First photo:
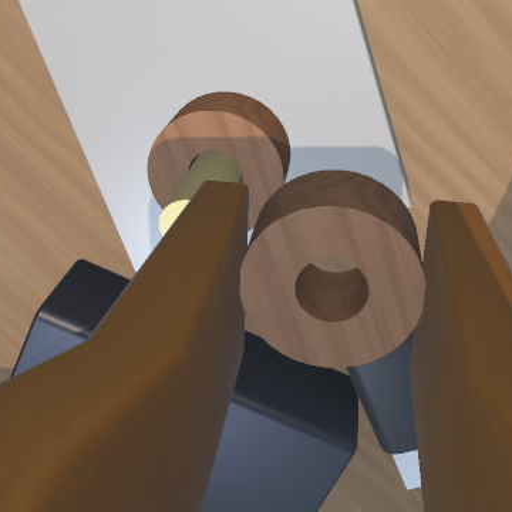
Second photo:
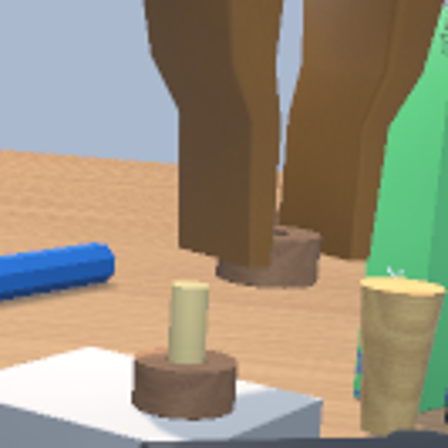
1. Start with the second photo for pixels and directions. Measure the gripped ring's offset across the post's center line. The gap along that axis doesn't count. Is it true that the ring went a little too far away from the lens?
Yes
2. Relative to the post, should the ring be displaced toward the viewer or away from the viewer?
Toward the viewer
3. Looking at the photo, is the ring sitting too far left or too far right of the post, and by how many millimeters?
Too far right, 14.7 mm
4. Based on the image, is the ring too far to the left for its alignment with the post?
No
